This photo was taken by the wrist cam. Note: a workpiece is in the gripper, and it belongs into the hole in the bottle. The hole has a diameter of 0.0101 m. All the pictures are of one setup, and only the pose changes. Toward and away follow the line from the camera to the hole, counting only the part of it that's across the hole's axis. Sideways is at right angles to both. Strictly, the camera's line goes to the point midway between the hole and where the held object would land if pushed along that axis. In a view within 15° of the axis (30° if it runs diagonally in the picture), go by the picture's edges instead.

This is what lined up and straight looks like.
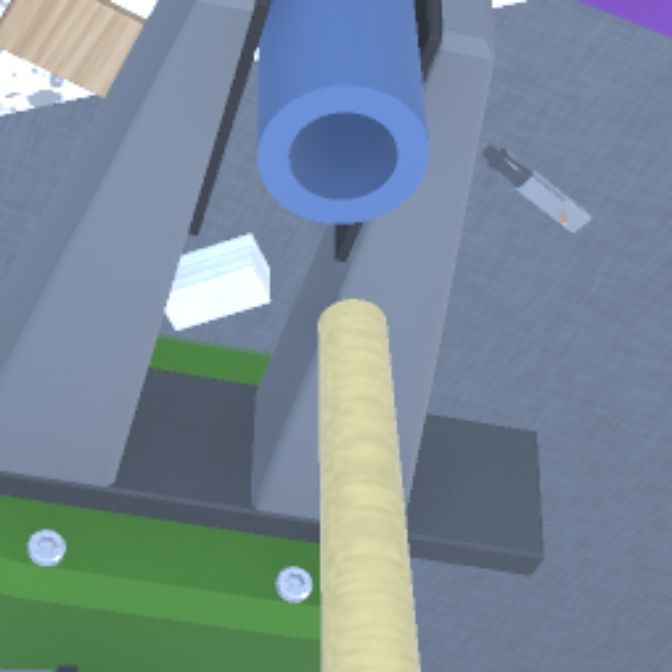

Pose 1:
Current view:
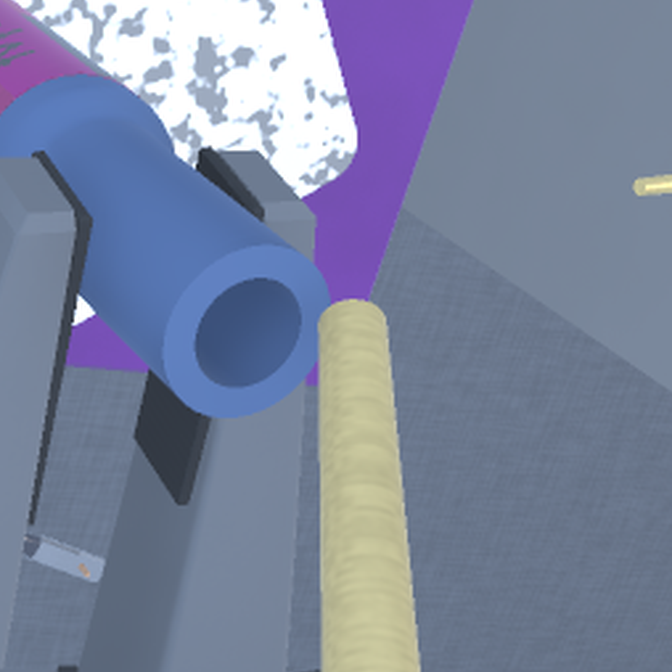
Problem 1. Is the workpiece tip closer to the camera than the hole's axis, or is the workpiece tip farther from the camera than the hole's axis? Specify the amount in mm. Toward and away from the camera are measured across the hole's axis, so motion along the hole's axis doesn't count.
farther, 5.5 mm
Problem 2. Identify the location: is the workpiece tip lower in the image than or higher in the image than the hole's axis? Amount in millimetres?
higher, 6.2 mm
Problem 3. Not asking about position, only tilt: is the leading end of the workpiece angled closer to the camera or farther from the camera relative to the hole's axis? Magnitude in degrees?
farther, 8°
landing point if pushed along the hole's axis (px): (334, 310)
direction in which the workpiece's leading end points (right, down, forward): [0.01, -0.75, 0.66]

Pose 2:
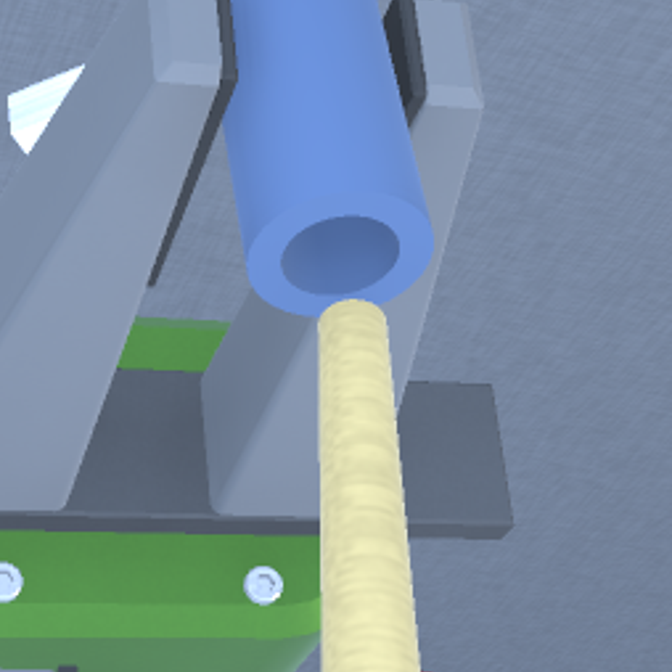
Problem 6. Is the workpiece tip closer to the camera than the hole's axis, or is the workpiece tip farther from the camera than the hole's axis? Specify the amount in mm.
farther, 3.7 mm
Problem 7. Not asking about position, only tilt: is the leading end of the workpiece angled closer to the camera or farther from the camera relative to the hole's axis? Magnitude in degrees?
farther, 10°
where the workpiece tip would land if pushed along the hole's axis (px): (344, 284)
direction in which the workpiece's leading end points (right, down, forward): [0.01, -0.75, 0.66]

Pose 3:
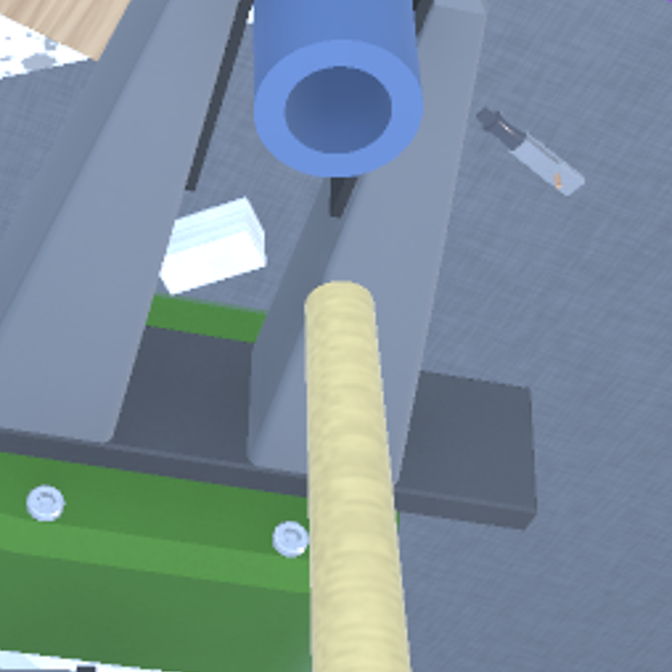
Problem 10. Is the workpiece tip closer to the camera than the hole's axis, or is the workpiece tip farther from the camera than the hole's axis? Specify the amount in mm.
closer, 1.3 mm
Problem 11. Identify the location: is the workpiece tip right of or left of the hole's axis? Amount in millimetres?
left, 0.8 mm
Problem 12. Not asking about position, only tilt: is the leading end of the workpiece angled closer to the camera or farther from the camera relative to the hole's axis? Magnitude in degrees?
closer, 2°
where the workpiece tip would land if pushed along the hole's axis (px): (328, 100)
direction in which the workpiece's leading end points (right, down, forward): [-0.01, -0.78, 0.62]
